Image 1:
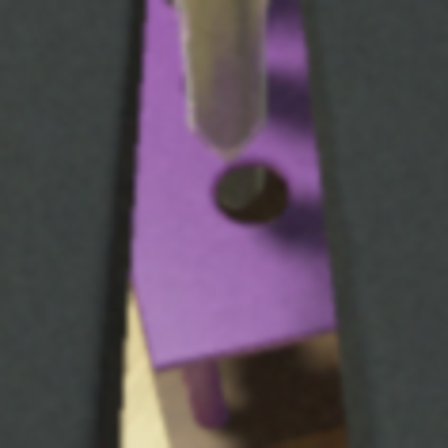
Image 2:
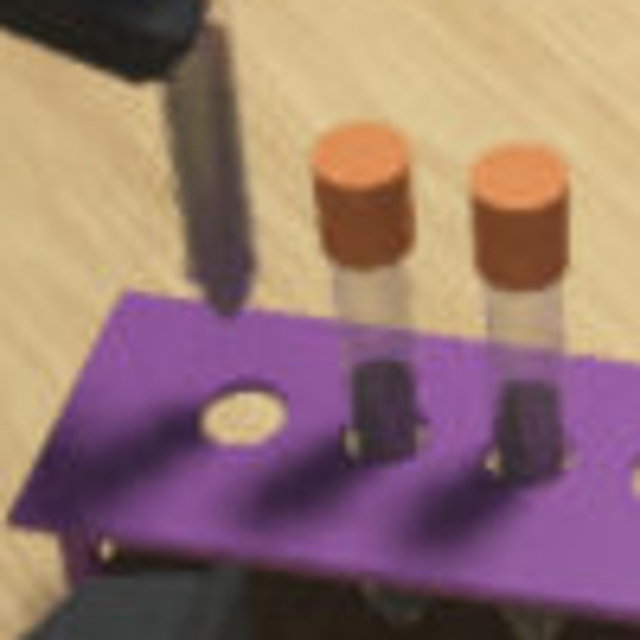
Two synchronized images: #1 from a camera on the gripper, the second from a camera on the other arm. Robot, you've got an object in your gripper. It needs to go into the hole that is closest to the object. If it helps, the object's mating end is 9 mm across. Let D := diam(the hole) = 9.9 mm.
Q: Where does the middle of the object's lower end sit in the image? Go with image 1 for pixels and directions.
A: (227, 153)
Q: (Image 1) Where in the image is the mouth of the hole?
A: (252, 190)
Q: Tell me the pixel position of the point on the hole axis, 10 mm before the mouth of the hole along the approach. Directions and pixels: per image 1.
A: (248, 153)
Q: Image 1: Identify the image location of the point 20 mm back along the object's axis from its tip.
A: (225, 58)
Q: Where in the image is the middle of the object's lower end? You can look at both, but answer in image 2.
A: (229, 316)
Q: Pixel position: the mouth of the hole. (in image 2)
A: (243, 410)
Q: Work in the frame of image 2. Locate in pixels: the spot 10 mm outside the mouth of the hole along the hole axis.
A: (235, 353)
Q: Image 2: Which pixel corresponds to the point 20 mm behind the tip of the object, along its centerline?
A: (214, 201)
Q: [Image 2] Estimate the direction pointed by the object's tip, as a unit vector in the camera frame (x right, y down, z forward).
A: [-0.07, 0.71, 0.70]
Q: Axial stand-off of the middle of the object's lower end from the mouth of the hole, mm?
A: 13 mm
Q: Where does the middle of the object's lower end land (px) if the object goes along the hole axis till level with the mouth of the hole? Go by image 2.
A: (240, 393)
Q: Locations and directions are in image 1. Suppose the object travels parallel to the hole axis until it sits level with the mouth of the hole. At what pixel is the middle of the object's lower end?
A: (234, 203)
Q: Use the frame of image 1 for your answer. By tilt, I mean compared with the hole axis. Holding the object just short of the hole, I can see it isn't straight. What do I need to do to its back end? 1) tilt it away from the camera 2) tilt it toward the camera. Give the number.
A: 2
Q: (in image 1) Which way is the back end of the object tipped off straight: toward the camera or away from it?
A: The back end is tipped away from the camera.
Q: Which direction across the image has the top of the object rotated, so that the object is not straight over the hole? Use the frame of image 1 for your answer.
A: Right
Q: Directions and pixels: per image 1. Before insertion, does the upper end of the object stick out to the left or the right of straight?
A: right
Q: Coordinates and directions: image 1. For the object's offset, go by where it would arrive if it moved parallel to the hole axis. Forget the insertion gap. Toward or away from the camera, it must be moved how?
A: Away from the camera
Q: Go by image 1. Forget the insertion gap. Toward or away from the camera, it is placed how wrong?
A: Too much toward the camera
